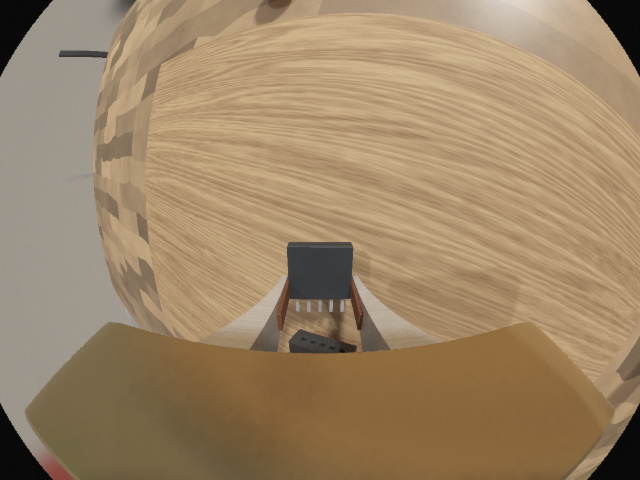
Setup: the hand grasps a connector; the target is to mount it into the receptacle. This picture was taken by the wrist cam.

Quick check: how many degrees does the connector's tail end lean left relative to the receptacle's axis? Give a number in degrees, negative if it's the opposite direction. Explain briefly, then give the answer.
Leading end at (319, 311)
30 mm back along its center line: (320, 250)
If it were straight, that would be at (320, 250)
The difference has a component of 0.0 px left
At about 2.44 px/mm, that's 0.0 / 2.44 = 0.0 mm
Its tail end leans asin(0.0 / 30) = 0° that way
=> 0
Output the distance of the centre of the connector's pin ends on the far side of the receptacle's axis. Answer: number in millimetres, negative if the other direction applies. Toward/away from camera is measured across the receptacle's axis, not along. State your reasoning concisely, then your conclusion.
Leading end at (319, 311), receptacle at (322, 344)
Gap along the axis ≈ 17.0 mm
Pushed straight in, it lands at (319, 337)
Its miss has a component of 6.7 px to the far side
Scale that way ≈ 1.33 px/mm
Offset = 6.7 / 1.33 = 5.0 mm
=> 5.0
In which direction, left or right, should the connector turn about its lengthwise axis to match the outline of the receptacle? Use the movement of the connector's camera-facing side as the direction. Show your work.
Across its leading end, its midline runs from (296, 310) to (343, 310)
Matched to the receptacle, that would run from (299, 305) to (341, 316)
So it's rolled about 26° right
=> Left
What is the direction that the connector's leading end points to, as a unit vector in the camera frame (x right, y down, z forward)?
[0.00, 0.96, 0.29]
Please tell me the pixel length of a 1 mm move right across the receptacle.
2.1
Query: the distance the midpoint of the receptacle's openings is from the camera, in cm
11.2 cm
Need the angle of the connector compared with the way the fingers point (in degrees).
90
